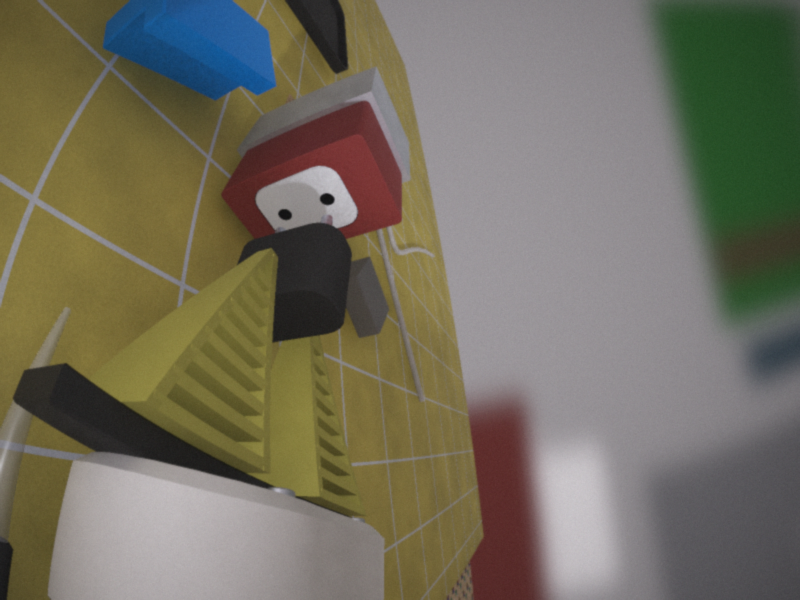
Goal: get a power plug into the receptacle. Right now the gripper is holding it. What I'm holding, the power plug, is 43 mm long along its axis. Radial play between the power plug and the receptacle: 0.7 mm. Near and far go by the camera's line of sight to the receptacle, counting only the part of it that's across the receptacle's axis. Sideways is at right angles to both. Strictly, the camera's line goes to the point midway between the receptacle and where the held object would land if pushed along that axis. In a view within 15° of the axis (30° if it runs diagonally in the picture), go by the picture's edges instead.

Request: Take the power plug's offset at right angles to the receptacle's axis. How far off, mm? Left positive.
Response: -1.3 mm

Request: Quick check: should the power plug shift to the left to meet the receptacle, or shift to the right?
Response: It should shift to the left.

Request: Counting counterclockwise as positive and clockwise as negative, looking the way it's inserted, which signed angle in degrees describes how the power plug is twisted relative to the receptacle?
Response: -4.7°

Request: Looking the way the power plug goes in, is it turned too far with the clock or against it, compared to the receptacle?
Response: With it

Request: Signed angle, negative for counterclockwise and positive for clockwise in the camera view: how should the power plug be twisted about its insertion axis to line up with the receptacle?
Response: -4.7°
